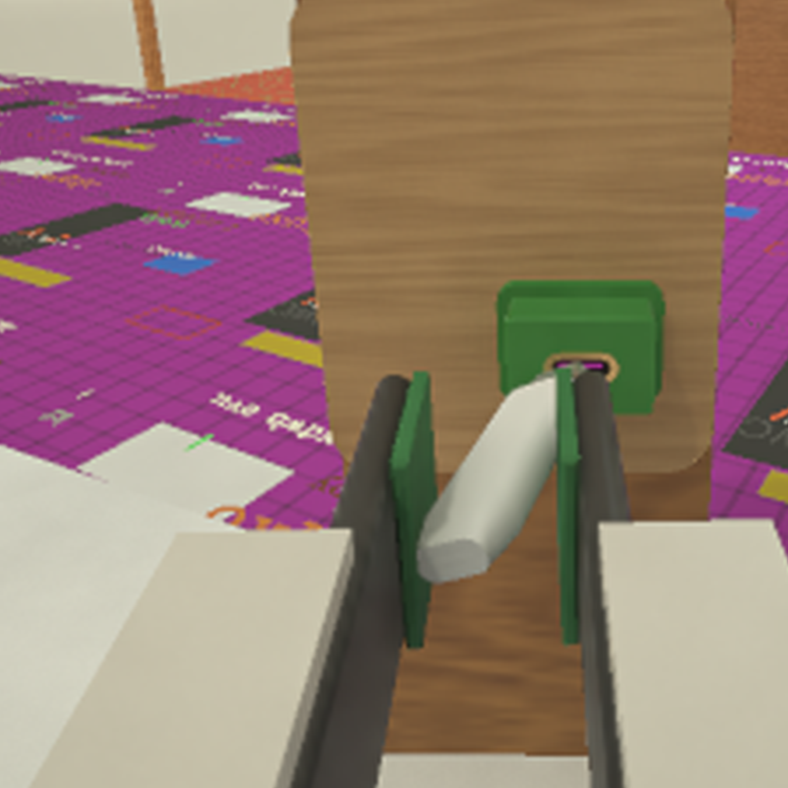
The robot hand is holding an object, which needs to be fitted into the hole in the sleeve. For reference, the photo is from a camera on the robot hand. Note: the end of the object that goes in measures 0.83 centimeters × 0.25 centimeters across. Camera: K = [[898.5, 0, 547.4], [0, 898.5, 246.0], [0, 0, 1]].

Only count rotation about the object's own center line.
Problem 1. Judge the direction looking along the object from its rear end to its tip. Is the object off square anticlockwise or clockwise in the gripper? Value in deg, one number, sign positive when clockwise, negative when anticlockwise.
-26.7
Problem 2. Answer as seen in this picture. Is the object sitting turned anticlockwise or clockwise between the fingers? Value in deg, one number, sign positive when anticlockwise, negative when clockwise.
26.7
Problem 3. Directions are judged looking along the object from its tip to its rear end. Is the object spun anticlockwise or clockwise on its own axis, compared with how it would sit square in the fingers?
Clockwise
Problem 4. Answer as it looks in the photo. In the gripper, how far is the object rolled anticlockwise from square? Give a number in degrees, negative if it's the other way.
26.7
